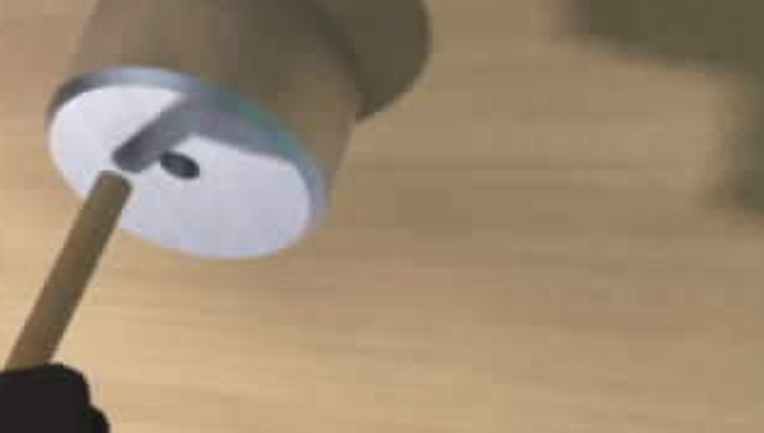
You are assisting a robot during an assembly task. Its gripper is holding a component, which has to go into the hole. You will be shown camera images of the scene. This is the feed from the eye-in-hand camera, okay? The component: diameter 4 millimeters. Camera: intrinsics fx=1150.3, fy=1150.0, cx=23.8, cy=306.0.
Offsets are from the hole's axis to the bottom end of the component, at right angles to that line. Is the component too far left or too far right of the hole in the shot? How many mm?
Left, 5.5 mm
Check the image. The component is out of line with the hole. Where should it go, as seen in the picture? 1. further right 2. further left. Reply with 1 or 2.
1
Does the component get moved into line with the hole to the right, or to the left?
right
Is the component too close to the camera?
No.
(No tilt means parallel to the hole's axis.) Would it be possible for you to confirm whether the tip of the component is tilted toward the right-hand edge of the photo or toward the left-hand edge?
It is tilted toward the right-hand edge.
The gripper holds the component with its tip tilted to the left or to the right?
The tip is tilted to the right.
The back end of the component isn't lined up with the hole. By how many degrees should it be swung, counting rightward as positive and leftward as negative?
+1.6°
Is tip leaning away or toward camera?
toward
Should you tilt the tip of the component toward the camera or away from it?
away
